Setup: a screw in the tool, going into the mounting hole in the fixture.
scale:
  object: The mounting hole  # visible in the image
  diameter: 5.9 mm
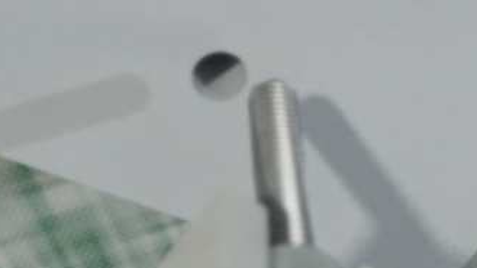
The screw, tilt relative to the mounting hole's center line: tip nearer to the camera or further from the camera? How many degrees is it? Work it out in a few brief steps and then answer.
If it were straight, the screw would be seen about 33° from end-on
It's seen about 32° from end-on
Its tail end leans 33 - 32 = 1° nearer to the camera, so its tip points further from the camera
Final answer: further, 1°
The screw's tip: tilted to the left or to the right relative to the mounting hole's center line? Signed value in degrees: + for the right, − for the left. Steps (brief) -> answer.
Tip at [272, 98]
20 mm back along its center line: [284, 223]
If it were straight, that would be at [300, 224]
The difference has a component of 15.5 px to the left
At about 11.45 px/mm, that's 15.5 / 11.45 = 1.4 mm
Its tail end leans asin(1.4 / 20) = 4° that way, so its tip points to the right
Final answer: +4
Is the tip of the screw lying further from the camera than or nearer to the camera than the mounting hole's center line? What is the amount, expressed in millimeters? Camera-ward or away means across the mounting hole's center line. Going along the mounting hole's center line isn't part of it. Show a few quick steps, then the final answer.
Tip at [272, 98], mounting hole at [219, 76]
Gap along the axis ≈ 8.5 mm
Pushed straight in, it lands at [262, 53]
Its miss has a component of 15.0 px nearer to the camera
Scale that way ≈ 8.53 px/mm
Offset = 15.0 / 8.53 = 1.8 mm
Final answer: nearer, 1.8 mm
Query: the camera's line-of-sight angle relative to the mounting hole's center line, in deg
32°
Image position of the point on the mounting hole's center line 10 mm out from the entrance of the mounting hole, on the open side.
[229, 131]
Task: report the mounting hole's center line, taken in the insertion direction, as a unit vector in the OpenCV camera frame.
[-0.15, -0.71, 0.69]
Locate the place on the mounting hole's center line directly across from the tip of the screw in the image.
[227, 122]
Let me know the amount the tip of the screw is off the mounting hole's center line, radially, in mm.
5.1 mm
